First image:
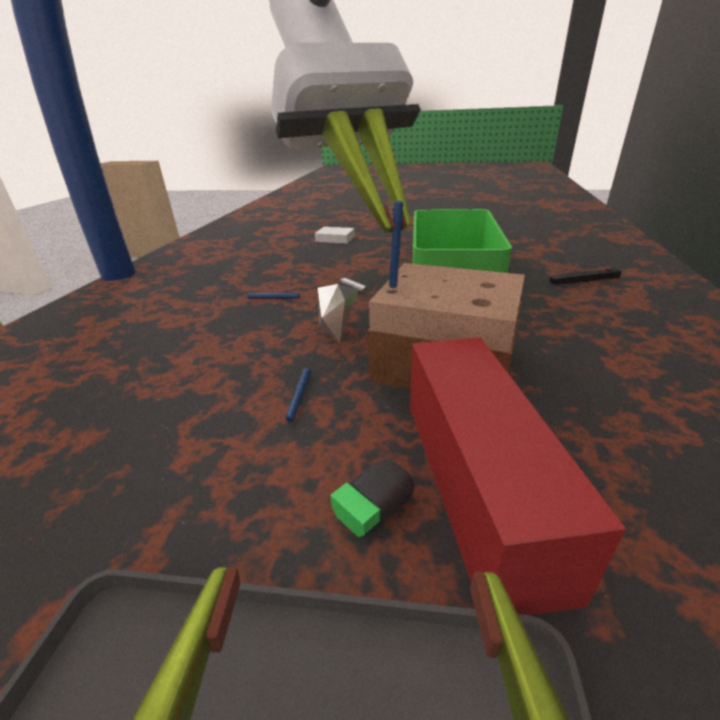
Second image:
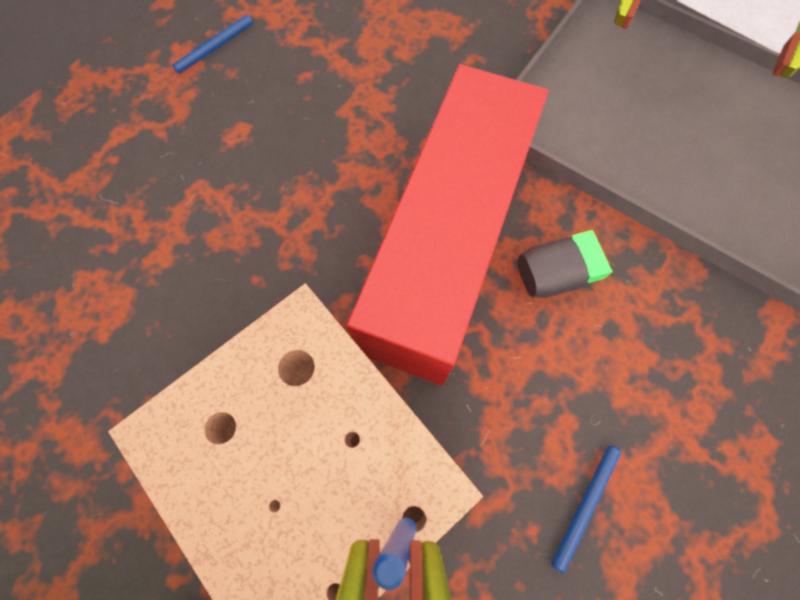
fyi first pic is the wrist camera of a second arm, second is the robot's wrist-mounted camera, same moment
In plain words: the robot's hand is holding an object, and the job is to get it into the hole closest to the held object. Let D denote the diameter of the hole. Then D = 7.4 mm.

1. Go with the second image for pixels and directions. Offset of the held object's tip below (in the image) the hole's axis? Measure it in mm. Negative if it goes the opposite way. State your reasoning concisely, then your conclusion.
Leading end at x=406, y=528, hole at x=414, y=519
Gap along the axis ≈ 1.9 mm
Pushed straight in, it lands at x=406, y=527
Its miss has a component of 8.6 px toward the bottom of the picture
Scale that way ≈ 3.63 px/mm
Offset = 8.6 / 3.63 = 2.4 mm
Final answer: 2.4
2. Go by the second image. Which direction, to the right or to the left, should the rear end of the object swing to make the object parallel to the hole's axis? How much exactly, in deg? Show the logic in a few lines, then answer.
Leading end at x=406, y=528
50 mm back along its center line: x=391, y=564
If it were straight, that would be at x=408, y=564
The difference has a component of 17.3 px to the left
At about 5.07 px/mm, that's 17.3 / 5.07 = 3.4 mm
Its rear end leans asin(3.4 / 50) = 4° that way, so its leading end points to the right
Final answer: Right, 4°
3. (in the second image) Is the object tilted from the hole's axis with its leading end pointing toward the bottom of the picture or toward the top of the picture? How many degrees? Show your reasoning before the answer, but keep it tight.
Leading end at x=406, y=528
50 mm back along its center line: x=391, y=564
If it were straight, that would be at x=408, y=564
The difference has a component of 0.6 px toward the bottom of the picture
At about 5.72 px/mm, that's 0.6 / 5.72 = 0.1 mm
Its rear end leans asin(0.1 / 50) = 0° that way
Final answer: 0°
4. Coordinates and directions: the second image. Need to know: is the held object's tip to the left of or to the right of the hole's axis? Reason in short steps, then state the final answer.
Leading end at x=406, y=528, hole at x=414, y=519
Gap along the axis ≈ 1.9 mm
Pushed straight in, it lands at x=406, y=527
Its miss has a component of 8.0 px to the left
Scale that way ≈ 3.29 px/mm
Offset = 8.0 / 3.29 = 2.4 mm
Final answer: Left
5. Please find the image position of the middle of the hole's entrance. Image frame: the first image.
x=391, y=291
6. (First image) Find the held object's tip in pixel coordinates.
x=393, y=287
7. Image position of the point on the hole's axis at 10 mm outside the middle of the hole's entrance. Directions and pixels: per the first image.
x=391, y=277
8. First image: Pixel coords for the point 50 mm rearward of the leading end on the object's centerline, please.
x=398, y=212
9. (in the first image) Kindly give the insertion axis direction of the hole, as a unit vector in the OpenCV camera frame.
[0.04, 0.84, 0.54]
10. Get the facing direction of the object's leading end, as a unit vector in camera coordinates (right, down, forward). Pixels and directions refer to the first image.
[-0.02, 0.86, 0.51]
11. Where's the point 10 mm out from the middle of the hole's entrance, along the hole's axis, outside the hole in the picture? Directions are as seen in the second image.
x=415, y=523
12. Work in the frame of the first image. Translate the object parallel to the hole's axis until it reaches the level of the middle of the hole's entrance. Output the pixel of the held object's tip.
x=393, y=289
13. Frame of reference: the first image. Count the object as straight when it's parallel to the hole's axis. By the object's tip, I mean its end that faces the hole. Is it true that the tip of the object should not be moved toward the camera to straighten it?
Yes
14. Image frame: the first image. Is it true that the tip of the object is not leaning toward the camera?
No
